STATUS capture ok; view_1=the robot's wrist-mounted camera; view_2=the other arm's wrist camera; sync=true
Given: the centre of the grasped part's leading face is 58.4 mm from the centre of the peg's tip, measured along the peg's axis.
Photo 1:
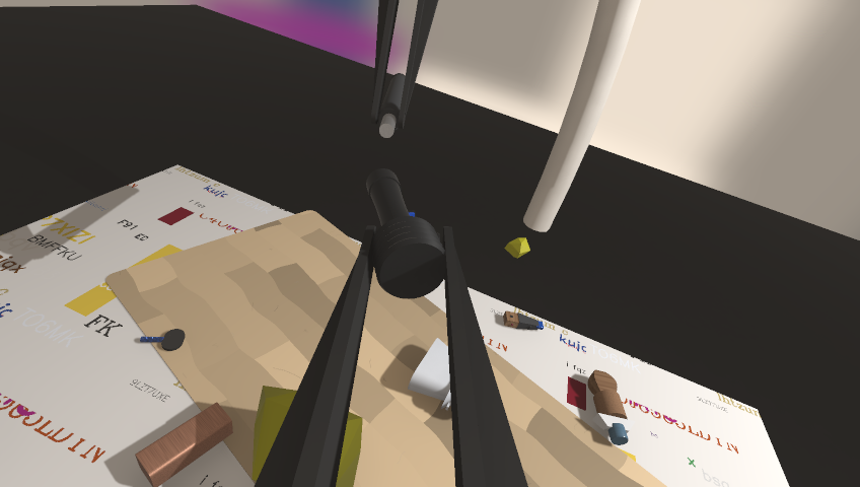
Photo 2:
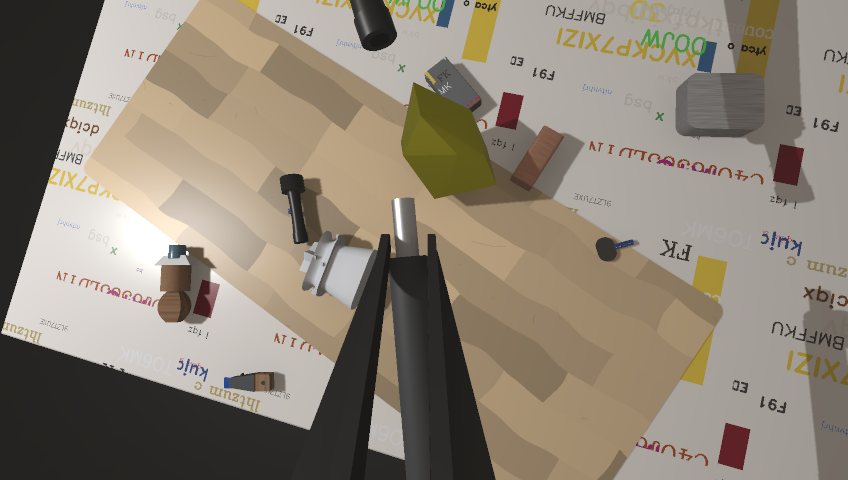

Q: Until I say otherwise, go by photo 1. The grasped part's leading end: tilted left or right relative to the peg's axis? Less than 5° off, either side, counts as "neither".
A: left
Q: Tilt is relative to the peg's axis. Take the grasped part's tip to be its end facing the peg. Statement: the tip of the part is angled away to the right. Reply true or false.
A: false
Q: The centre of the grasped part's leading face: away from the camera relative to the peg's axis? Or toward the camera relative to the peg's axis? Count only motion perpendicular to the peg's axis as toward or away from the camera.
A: away
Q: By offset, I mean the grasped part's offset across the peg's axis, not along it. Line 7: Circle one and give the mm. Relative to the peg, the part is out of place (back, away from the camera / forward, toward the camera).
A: Back, away from the camera, 2.8 mm
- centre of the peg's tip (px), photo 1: [386, 130]
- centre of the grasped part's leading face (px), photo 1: [382, 183]
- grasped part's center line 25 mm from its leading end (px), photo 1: [392, 210]
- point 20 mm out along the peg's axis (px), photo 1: [383, 143]
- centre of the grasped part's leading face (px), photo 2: [379, 40]
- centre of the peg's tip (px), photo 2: [402, 199]
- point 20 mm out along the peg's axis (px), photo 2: [397, 142]
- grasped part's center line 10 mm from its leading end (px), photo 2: [370, 14]
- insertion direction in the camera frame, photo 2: [0.09, 0.99, -0.05]
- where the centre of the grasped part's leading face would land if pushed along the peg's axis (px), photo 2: [393, 202]
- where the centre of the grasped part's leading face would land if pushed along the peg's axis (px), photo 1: [392, 137]
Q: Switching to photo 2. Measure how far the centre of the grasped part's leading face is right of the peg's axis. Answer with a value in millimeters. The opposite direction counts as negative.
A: -3.2
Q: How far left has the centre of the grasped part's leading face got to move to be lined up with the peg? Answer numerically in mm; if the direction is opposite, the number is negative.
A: -3.2
